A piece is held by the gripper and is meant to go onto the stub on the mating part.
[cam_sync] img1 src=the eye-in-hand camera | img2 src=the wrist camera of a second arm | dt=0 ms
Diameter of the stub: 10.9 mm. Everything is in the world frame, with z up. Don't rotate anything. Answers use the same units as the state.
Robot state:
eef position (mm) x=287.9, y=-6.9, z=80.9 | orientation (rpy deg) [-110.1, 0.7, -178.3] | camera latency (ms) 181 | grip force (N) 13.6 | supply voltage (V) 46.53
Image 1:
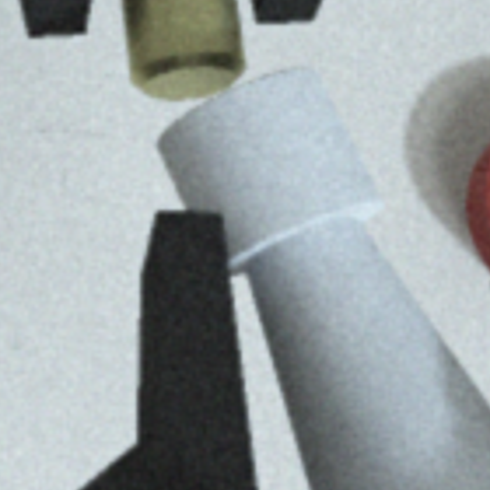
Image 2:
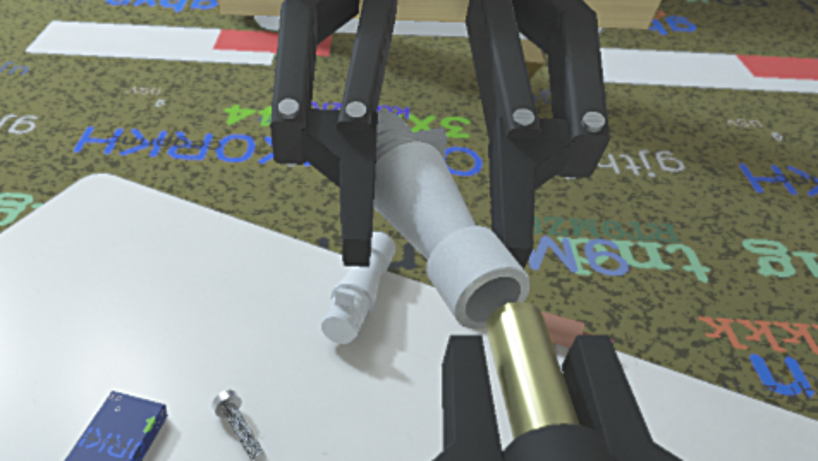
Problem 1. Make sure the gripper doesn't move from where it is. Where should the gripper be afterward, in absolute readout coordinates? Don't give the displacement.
x=287.9, y=-6.9, z=80.9
